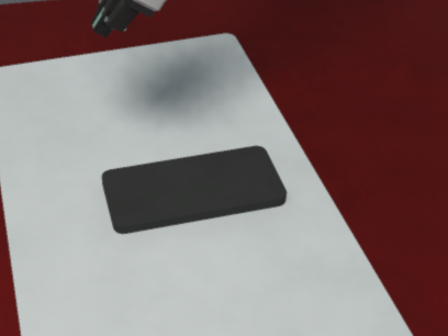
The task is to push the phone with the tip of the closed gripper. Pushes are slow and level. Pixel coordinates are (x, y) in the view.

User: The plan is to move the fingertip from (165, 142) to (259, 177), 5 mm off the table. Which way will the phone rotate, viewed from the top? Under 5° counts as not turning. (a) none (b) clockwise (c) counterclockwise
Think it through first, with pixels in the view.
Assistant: In the view, it goes mostly right.
The center of mass is at (193, 187).
The push's line passes above the center of mass.
Pushing right, above the center of mass, turns it clockwise.
Answer: b
